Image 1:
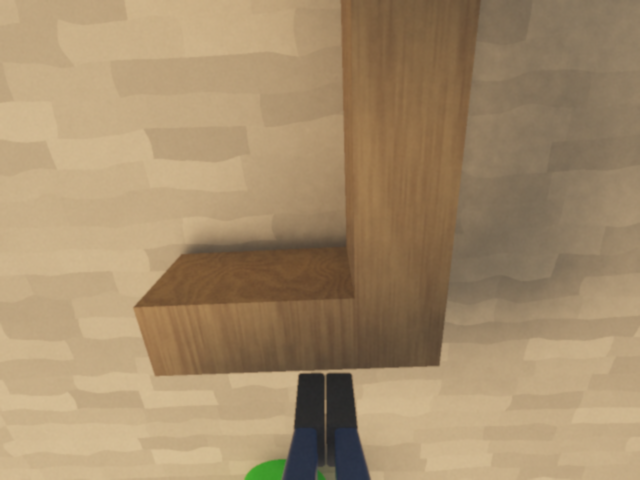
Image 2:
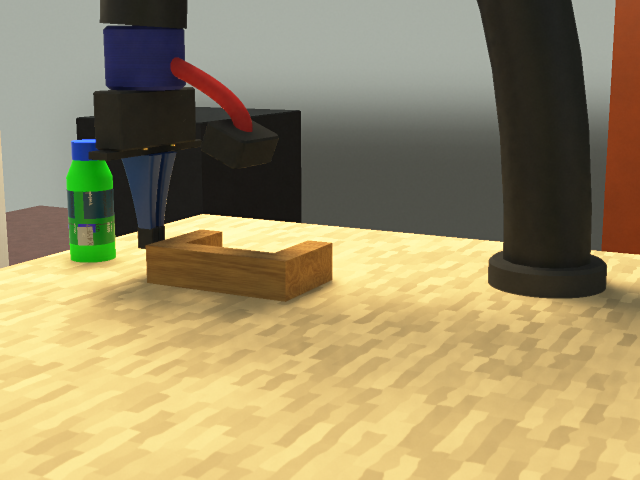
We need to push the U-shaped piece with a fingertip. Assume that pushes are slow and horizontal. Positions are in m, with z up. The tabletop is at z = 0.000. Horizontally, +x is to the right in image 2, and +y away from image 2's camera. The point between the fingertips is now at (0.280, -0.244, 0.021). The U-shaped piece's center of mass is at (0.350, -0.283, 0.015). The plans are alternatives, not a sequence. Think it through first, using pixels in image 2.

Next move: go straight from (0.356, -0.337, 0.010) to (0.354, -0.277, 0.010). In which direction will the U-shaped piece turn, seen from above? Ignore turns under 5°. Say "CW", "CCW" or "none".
Center of mass: (233, 265)
Path: (235, 287) to (239, 269)
Looking along the push, its line passes 0.005 m right of the center of mass.
Pushing on the right turns it counterclockwise.
Answer: CCW

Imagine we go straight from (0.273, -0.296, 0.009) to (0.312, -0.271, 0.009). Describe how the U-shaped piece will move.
Center of mass: (233, 265)
Path: (131, 277) to (187, 269)
Looking along the push, its line passes 0.030 m left of the center of mass.
Pushing on the left turns it clockwise.
Answer: It slides, and turns clockwise by about 20° (seen from above).

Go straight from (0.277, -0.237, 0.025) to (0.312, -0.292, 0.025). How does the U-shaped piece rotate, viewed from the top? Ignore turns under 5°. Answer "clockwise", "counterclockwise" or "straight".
Center of mass: (233, 265)
Path: (149, 240) to (183, 254)
Looking along the push, its line passes 0.036 m right of the center of mass.
Pushing on the right turns it counterclockwise.
Answer: counterclockwise

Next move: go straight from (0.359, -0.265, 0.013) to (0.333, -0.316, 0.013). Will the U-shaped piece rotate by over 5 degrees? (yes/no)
Center of mass: (233, 265)
Path: (247, 262) to (207, 277)
The line of the push goes through the center of mass.
That leaves almost no lever to turn it.
Answer: no

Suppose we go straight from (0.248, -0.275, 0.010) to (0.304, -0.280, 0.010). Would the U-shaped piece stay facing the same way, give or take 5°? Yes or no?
Center of mass: (233, 265)
Path: (104, 269) to (175, 270)
Looking along the push, its line passes 0.001 m right of the center of mass.
That leaves almost no lever to turn it.
Answer: Yes

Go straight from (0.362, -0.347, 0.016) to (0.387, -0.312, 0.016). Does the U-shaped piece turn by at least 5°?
Center of mass: (233, 265)
Path: (242, 284) to (279, 272)
Looking along the push, its line passes 0.046 m right of the center of mass.
Pushing on the right turns it counterclockwise.
Answer: Yes
